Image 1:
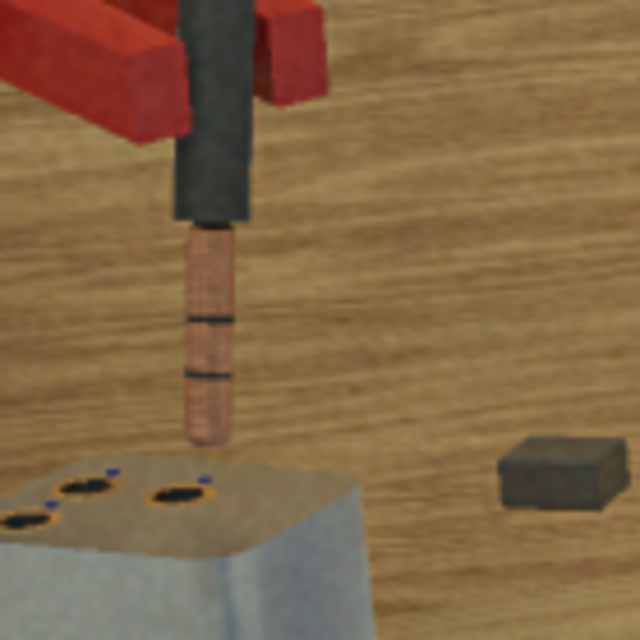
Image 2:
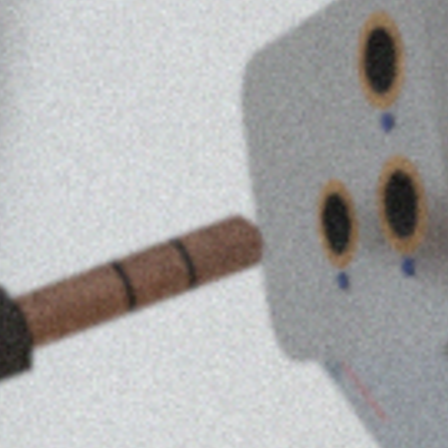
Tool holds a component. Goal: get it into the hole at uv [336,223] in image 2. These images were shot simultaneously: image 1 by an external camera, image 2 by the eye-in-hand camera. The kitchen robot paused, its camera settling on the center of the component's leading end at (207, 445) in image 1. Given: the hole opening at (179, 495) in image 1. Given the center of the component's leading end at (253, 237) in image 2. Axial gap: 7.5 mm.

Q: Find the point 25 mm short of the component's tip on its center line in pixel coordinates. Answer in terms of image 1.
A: (211, 259)

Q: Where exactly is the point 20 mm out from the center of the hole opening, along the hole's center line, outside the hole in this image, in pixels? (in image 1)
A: (162, 354)

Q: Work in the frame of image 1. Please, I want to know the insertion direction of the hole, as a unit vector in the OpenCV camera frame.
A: [0.05, 0.94, 0.34]

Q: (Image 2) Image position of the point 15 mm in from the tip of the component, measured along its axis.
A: (135, 281)

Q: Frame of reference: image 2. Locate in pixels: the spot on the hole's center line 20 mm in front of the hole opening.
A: (162, 238)

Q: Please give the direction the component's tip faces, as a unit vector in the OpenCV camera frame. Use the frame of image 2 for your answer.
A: [0.93, -0.33, 0.15]

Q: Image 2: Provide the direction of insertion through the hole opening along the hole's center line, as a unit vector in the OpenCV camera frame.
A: [0.99, -0.08, 0.11]

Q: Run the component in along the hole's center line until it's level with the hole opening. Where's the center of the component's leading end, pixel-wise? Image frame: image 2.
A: (316, 231)

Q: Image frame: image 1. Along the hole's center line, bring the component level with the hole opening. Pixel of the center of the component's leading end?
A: (214, 498)

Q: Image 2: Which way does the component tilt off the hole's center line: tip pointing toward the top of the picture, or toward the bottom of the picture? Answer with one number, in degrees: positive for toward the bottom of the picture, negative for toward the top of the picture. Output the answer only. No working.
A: -15

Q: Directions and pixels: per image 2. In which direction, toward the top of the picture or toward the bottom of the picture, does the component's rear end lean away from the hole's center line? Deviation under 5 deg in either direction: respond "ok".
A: Down

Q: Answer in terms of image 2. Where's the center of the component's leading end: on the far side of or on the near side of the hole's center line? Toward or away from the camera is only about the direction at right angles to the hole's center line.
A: Far side

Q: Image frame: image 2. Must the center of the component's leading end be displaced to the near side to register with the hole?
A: Yes

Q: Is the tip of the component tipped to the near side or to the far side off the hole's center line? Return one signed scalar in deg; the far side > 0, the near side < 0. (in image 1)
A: -13

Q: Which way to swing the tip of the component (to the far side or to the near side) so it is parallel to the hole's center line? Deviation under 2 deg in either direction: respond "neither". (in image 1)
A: Far side
